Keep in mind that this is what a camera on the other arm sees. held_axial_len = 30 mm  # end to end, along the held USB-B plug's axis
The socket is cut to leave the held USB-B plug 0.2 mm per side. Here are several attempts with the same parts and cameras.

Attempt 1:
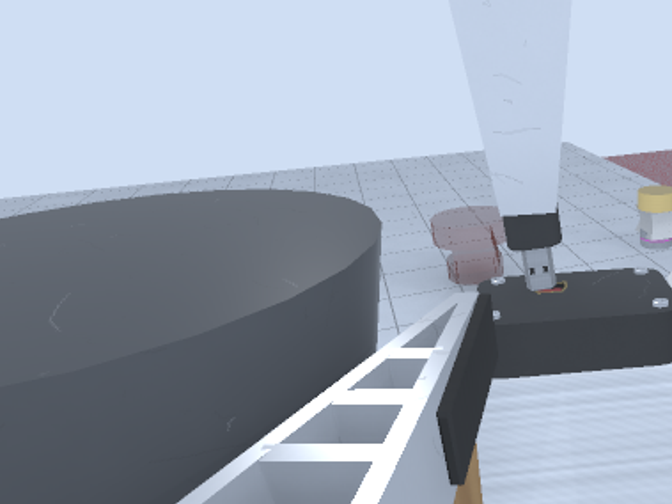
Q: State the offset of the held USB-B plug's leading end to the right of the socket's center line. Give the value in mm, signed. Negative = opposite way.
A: -2.1

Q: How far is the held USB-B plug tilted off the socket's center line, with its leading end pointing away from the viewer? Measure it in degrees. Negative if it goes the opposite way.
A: +4

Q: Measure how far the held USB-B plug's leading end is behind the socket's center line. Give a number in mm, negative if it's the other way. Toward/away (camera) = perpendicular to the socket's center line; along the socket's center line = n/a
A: -0.5
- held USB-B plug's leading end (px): (541, 285)

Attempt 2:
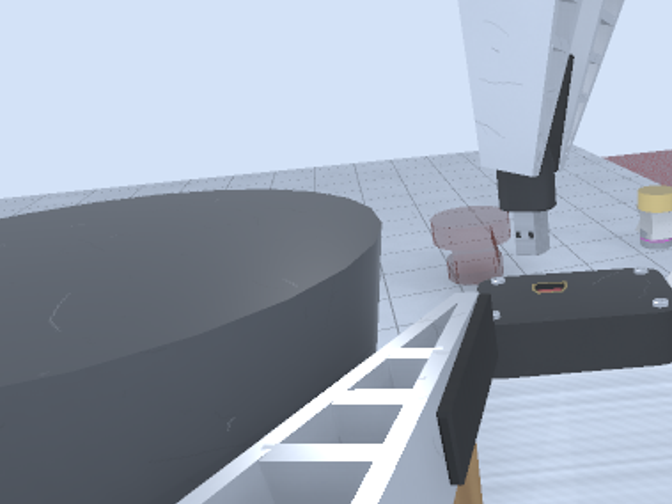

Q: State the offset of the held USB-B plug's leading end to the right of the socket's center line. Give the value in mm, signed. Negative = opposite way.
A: -4.2

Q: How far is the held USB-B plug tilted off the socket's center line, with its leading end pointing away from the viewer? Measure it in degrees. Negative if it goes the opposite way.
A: 0
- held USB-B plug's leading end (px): (531, 252)

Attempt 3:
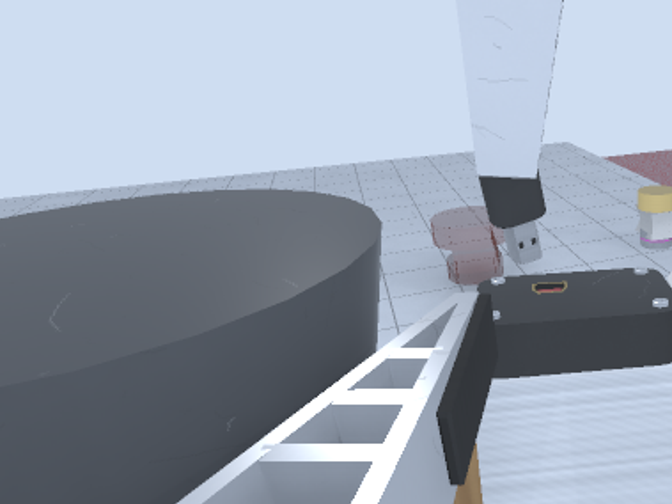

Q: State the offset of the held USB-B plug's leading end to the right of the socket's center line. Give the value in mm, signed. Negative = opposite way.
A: -5.5

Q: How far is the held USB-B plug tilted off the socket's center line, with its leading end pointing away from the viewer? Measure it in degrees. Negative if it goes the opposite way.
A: +14
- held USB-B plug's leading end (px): (527, 256)

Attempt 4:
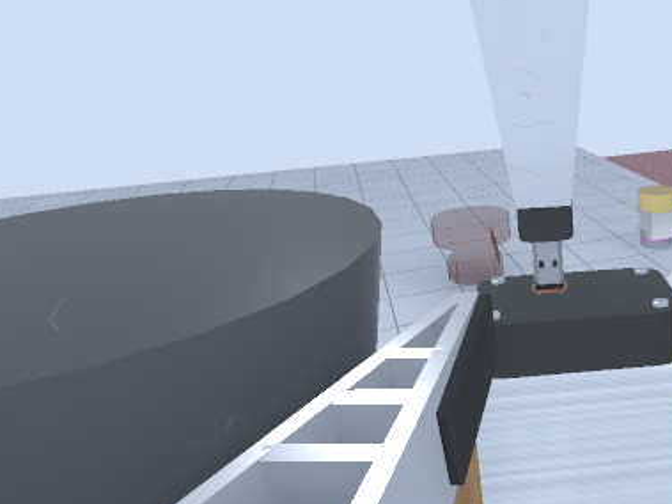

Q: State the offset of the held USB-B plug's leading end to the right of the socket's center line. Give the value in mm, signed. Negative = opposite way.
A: 0.0

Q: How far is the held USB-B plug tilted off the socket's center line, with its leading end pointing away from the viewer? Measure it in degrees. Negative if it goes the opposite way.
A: 0

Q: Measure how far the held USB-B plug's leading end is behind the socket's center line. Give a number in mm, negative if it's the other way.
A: 0.0
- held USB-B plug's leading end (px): (549, 280)

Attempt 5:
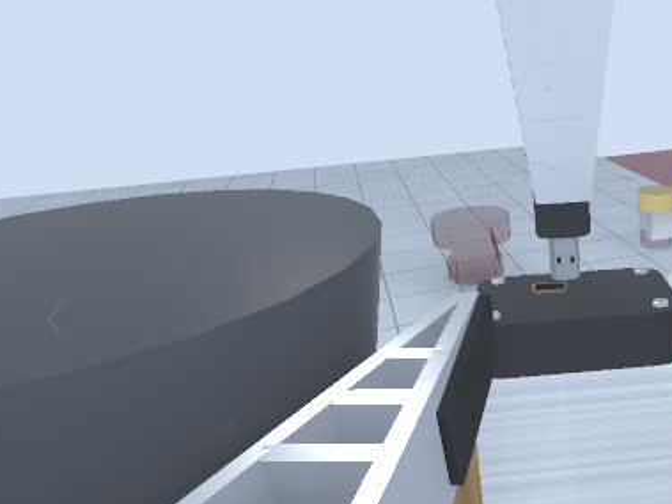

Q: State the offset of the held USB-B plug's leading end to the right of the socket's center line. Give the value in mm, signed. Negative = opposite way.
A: +4.5

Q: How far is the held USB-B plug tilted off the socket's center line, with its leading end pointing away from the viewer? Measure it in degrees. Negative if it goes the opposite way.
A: +2

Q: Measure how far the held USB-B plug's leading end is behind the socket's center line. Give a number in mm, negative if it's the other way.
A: +0.2
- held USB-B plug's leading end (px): (565, 275)

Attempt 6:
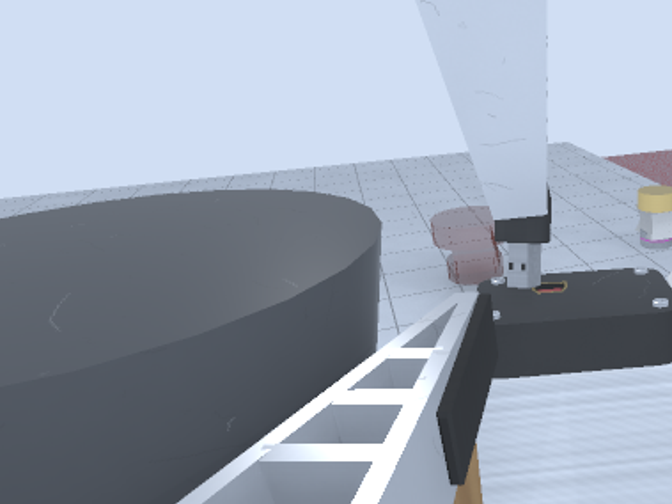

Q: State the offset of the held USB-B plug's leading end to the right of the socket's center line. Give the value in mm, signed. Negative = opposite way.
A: -7.4

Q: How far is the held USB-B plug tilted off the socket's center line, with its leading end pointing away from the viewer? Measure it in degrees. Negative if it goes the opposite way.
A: -10

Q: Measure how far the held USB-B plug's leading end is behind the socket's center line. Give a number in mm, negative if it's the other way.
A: -0.6
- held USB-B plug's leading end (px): (522, 286)

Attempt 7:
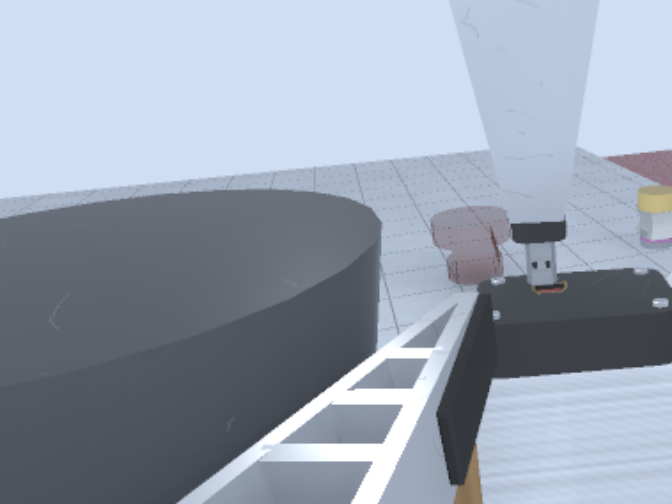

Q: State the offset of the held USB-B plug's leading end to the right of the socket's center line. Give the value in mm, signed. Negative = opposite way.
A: -1.8

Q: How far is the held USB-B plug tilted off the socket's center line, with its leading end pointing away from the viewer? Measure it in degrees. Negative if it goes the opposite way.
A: 0
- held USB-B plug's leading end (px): (542, 281)

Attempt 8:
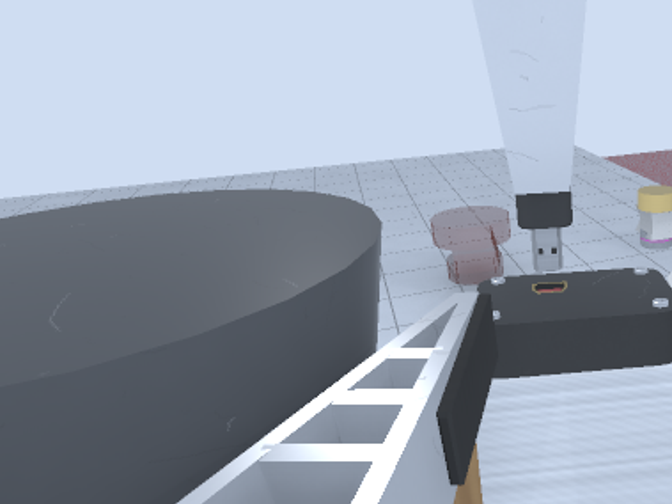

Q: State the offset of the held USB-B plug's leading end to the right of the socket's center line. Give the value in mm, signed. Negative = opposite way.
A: 0.0

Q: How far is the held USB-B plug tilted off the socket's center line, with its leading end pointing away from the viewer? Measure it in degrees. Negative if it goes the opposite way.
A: 0

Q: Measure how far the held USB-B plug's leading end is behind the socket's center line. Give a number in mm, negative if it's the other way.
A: 0.0
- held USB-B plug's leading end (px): (548, 268)
